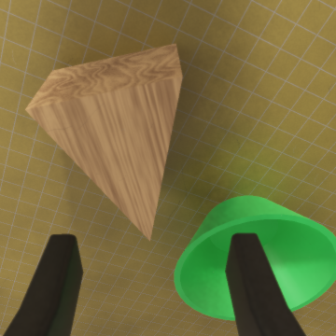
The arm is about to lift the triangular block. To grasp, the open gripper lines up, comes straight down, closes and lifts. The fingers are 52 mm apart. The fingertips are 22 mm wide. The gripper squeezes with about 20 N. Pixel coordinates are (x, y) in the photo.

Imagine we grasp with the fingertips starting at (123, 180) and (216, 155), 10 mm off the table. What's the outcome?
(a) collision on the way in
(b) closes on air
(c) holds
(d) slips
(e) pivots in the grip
c
